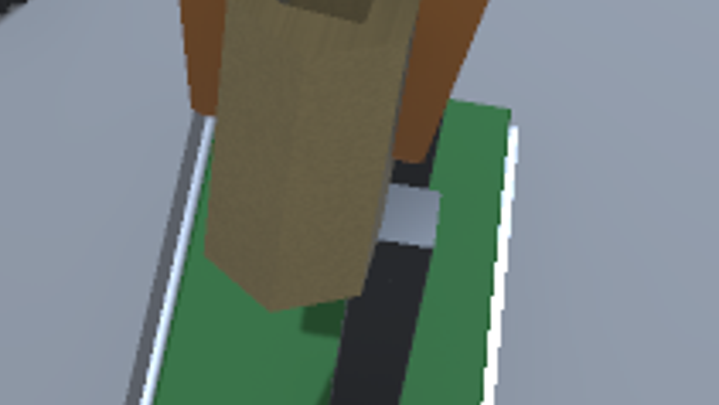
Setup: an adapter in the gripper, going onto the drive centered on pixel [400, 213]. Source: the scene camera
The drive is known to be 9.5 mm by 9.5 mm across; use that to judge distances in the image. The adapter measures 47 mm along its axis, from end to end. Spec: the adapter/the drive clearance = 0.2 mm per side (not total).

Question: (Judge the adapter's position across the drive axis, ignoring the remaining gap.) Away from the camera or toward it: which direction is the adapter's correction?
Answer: Away from the camera.
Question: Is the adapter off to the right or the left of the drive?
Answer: It's off to the left.
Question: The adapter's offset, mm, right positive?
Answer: -12.6 mm
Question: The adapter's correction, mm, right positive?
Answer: 12.6 mm
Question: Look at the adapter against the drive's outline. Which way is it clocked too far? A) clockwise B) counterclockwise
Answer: A
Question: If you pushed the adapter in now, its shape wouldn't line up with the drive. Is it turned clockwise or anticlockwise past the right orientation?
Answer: It's turned clockwise past it.
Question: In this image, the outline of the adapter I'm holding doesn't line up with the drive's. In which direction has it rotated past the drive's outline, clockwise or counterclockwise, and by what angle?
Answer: Clockwise, 7°.
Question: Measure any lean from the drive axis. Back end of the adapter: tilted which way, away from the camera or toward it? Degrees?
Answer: Toward the camera, 3°
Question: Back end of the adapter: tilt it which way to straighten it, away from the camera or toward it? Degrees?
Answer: Away from the camera, 3°
